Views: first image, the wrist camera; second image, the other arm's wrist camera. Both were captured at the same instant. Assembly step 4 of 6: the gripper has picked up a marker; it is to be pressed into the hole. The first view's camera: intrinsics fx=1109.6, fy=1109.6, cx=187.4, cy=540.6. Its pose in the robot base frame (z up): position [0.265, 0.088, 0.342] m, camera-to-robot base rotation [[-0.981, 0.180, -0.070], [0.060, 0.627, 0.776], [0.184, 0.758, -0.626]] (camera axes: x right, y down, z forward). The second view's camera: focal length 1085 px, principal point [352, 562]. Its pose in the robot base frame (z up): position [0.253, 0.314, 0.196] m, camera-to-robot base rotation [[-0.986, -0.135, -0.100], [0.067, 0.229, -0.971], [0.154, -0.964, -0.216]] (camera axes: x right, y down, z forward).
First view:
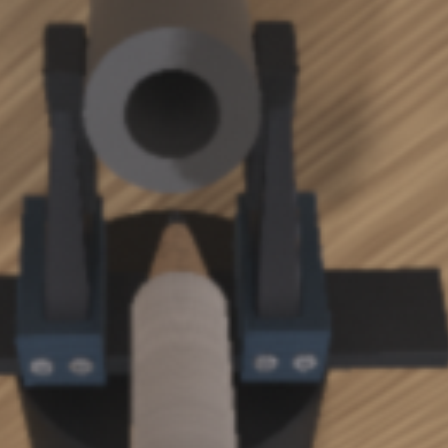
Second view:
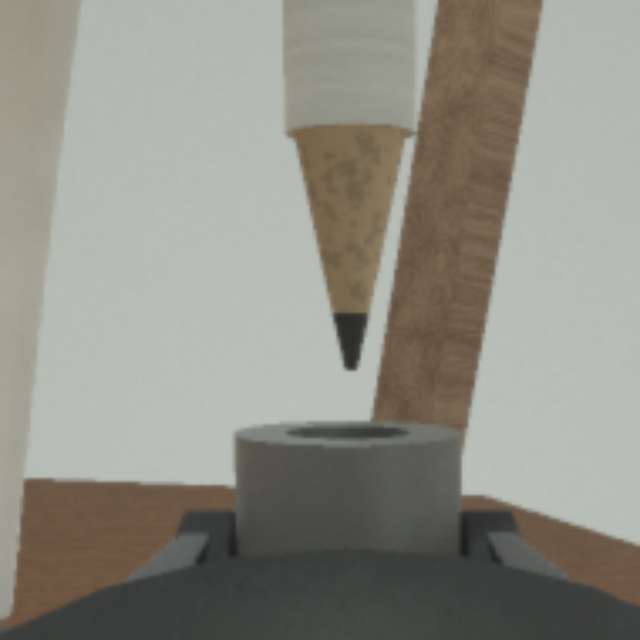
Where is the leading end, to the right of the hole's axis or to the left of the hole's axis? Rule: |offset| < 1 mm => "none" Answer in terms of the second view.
none
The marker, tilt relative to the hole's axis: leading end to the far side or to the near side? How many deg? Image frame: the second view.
0.0°
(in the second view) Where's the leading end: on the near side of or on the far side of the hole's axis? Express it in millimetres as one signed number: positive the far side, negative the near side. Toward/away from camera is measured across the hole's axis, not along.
-12.1
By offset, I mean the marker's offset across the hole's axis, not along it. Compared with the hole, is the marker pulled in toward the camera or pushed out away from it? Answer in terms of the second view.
Pulled in
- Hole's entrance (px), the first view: [172, 115]
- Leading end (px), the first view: [176, 212]
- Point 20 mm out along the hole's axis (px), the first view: [175, 188]
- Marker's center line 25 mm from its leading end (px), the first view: [179, 312]
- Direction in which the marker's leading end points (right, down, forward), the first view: [-0.03, -0.77, 0.63]
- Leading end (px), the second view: [351, 369]
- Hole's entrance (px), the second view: [348, 432]
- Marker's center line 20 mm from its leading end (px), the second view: [350, 177]
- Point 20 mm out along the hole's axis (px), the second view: [347, 262]
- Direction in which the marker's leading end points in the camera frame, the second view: [0.00, 0.97, 0.23]
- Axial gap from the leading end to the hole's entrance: 8.1 mm
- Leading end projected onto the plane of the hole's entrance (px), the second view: [351, 443]
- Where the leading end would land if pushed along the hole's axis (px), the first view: [175, 183]
